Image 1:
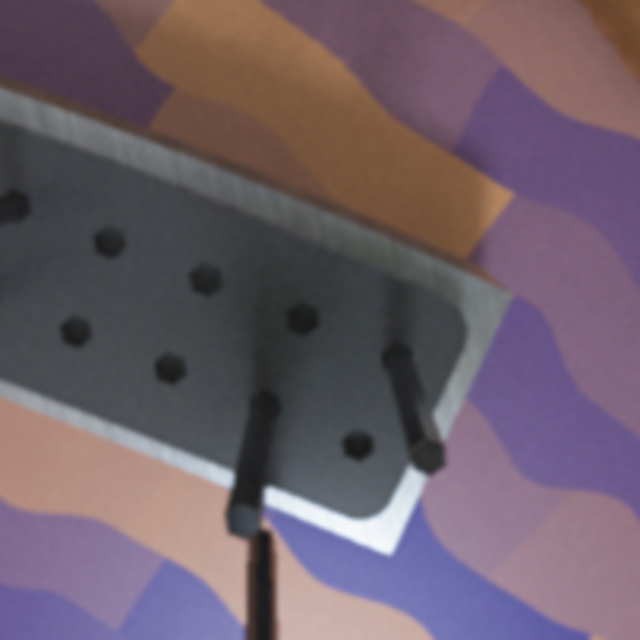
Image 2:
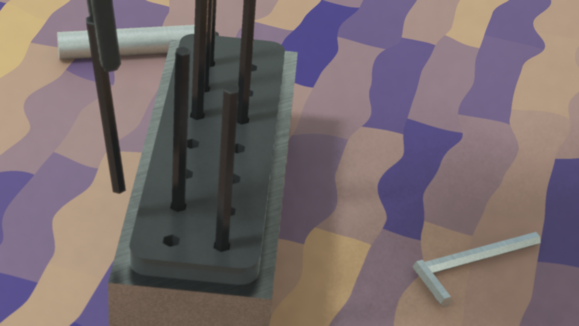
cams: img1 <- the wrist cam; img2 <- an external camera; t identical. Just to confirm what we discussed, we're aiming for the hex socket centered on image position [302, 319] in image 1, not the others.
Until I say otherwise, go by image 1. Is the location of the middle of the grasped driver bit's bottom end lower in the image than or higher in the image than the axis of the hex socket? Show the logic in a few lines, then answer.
Leading end at (261, 539), hex socket at (302, 319)
Gap along the axis ≈ 8.6 mm
Pushed straight in, it lands at (264, 518)
Its miss has a component of 200.1 px toward the bottom of the picture
Scale that way ≈ 7.38 px/mm
Offset = 200.1 / 7.38 = 27.1 mm
=> Lower
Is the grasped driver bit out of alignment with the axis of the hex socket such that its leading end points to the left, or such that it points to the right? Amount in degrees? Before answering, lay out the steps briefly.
Leading end at (261, 539)
20 mm back along its center line: (261, 616)
If it were straight, that would be at (253, 598)
The difference has a component of 8.3 px to the right
At about 8.83 px/mm, that's 8.3 / 8.83 = 0.9 mm
Its back end leans asin(0.9 / 20) = 3° that way, so its leading end points to the left
=> 3 degrees left
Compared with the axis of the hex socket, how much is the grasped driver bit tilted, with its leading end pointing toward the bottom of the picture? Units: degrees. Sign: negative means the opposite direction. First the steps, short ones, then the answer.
Leading end at (261, 539)
20 mm back along its center line: (261, 616)
If it were straight, that would be at (253, 598)
The difference has a component of 18.2 px toward the bottom of the picture
At about 8.16 px/mm, that's 18.2 / 8.16 = 2.2 mm
Its back end leans asin(2.2 / 20) = 6° that way, so its leading end points toward the top of the picture
=> -6
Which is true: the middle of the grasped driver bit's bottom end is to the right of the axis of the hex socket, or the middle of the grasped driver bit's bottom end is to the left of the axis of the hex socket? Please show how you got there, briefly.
Leading end at (261, 539), hex socket at (302, 319)
Gap along the axis ≈ 8.6 mm
Pushed straight in, it lands at (264, 518)
Its miss has a component of 35.3 px to the left
Scale that way ≈ 7.64 px/mm
Offset = 35.3 / 7.64 = 4.6 mm
=> Left
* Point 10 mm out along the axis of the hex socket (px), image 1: (301, 332)
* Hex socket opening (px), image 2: (227, 211)
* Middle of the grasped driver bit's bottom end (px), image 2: (119, 189)
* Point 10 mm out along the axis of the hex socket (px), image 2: (229, 181)
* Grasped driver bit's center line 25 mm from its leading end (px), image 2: (107, 113)
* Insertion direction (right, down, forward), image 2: [-0.08, 0.78, 0.62]
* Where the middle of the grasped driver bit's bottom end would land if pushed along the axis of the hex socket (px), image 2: (119, 215)
